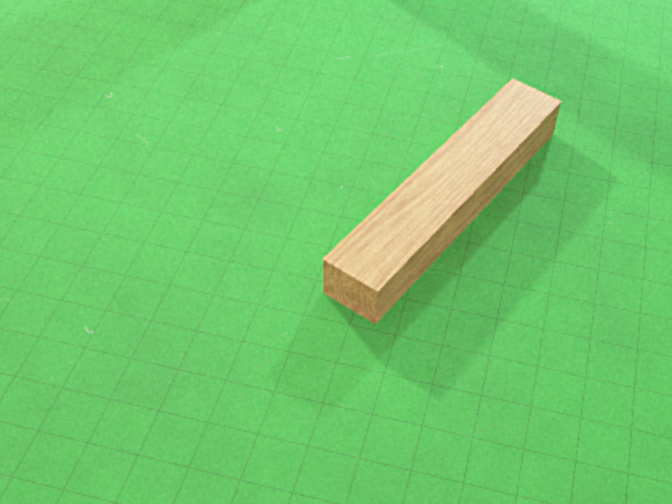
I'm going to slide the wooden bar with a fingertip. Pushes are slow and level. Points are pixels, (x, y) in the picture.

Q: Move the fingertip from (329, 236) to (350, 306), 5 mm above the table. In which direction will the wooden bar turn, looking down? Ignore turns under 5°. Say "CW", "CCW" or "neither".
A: CCW
